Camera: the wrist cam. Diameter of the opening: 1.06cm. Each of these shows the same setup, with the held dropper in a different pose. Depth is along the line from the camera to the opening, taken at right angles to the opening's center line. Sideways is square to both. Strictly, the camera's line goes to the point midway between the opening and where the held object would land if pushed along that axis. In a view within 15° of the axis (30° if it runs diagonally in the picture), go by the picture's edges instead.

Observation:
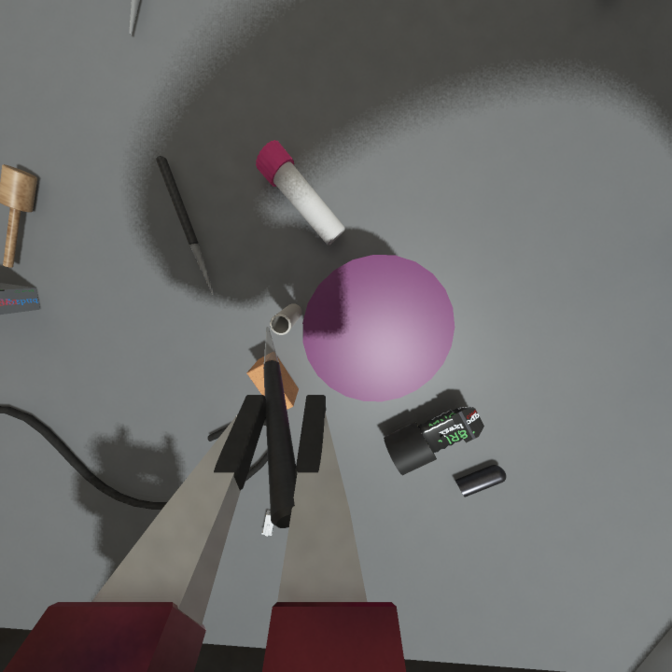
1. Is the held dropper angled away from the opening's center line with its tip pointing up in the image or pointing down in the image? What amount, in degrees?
Up, 11°
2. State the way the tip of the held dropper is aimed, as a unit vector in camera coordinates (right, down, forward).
[-0.29, -0.43, 0.85]

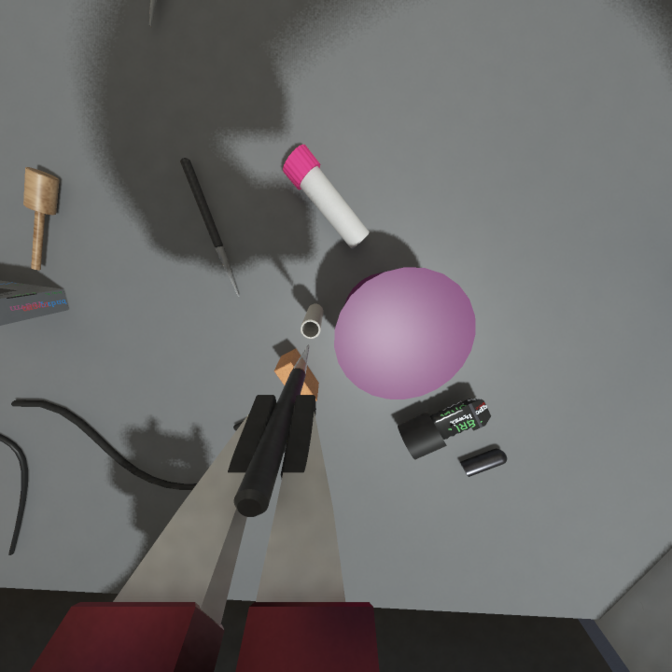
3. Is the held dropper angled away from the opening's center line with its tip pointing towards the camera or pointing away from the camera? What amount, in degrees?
Away, 4°
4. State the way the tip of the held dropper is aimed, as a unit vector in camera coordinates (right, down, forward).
[0.00, -0.27, 0.96]

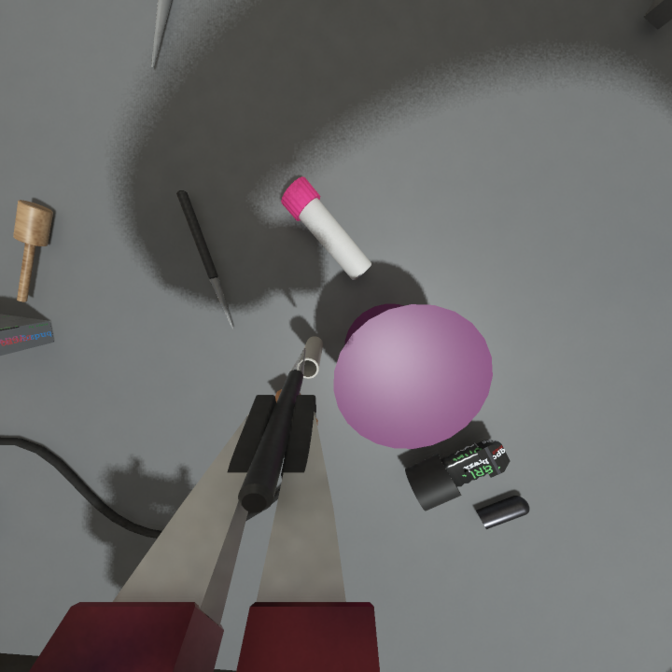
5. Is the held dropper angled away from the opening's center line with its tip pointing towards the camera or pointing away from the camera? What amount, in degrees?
Away, 2°
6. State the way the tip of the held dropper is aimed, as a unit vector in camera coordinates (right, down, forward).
[-0.03, -0.24, 0.97]

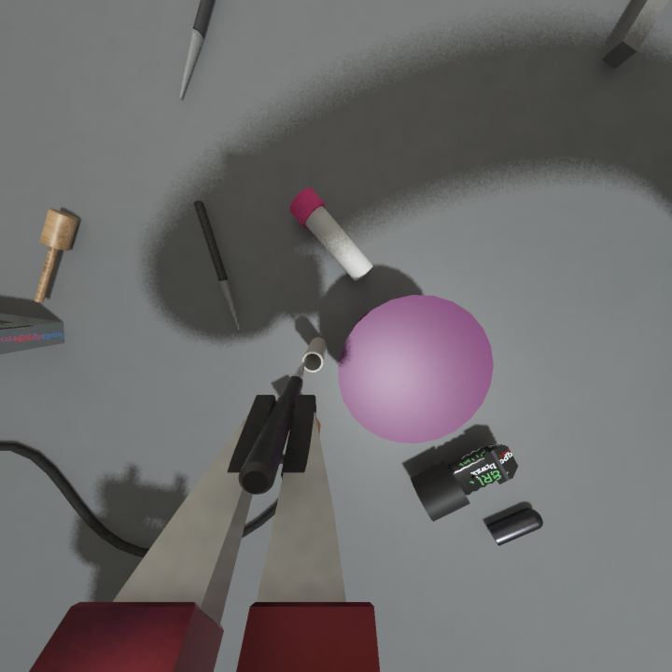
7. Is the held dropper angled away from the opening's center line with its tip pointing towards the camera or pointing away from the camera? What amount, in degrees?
Away, 4°
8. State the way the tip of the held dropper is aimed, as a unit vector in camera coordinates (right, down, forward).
[-0.05, -0.11, 0.99]

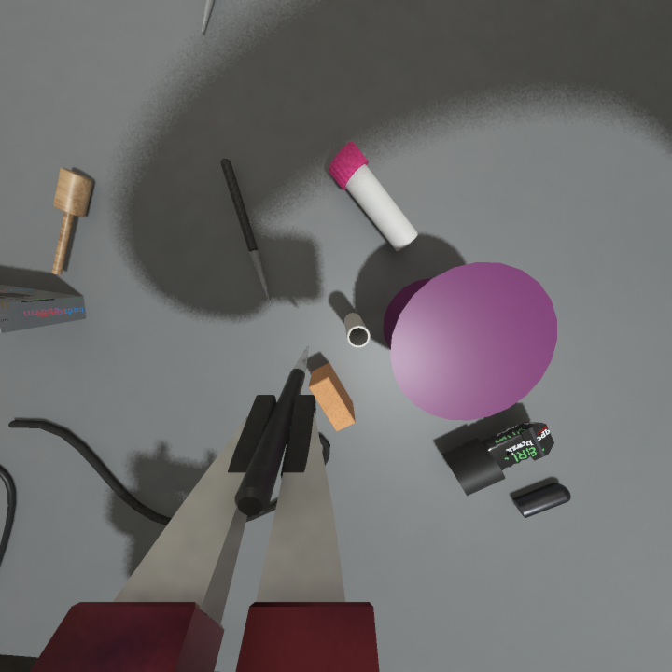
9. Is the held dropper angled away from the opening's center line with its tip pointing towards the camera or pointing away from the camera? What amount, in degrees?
Towards, 1°
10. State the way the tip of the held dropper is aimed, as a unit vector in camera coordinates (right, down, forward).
[-0.01, -0.26, 0.97]

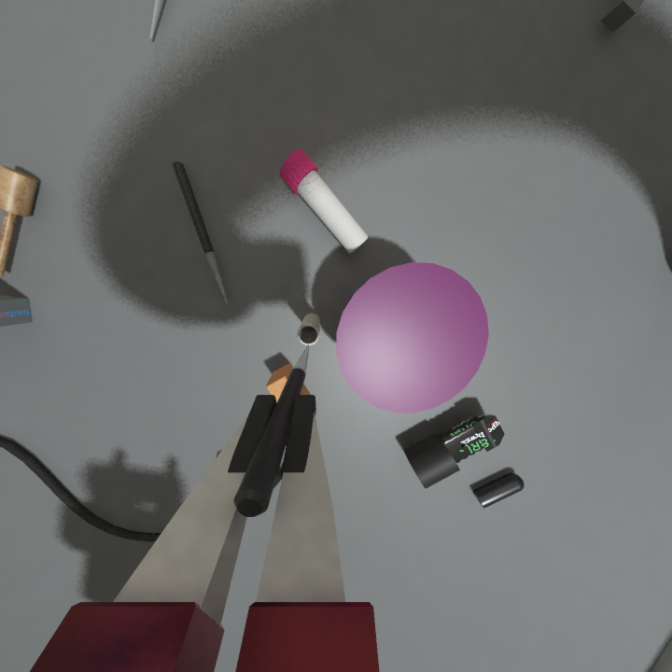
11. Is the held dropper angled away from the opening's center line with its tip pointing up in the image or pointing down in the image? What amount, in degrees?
Up, 3°
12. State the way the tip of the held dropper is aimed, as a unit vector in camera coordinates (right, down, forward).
[0.00, -0.27, 0.96]
